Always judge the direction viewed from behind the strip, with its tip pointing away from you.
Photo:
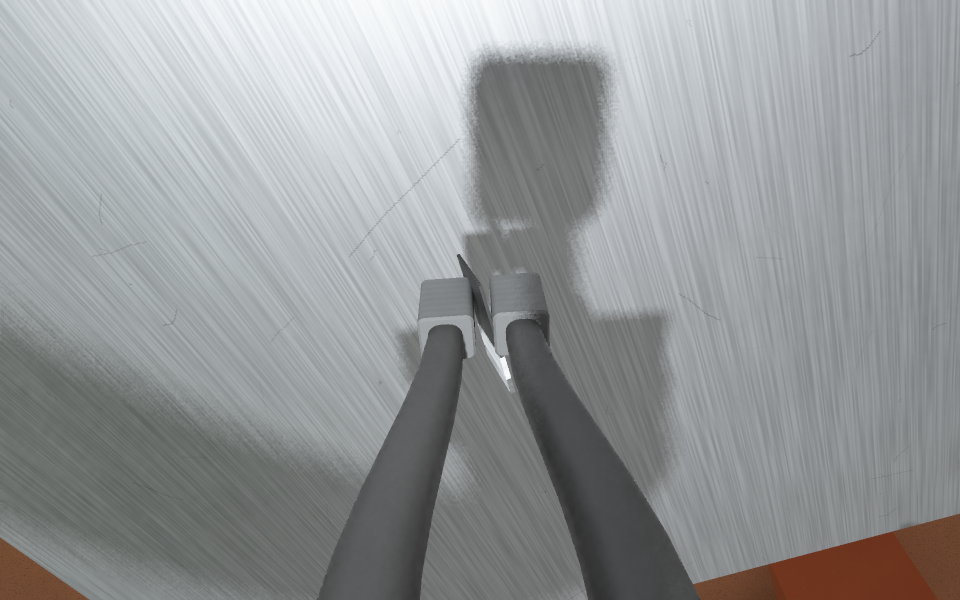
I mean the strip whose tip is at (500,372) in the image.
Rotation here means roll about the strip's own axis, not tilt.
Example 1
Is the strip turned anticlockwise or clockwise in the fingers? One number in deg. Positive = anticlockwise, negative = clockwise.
+15.5
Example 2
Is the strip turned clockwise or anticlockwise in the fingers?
Anticlockwise
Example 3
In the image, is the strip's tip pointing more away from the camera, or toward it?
Away
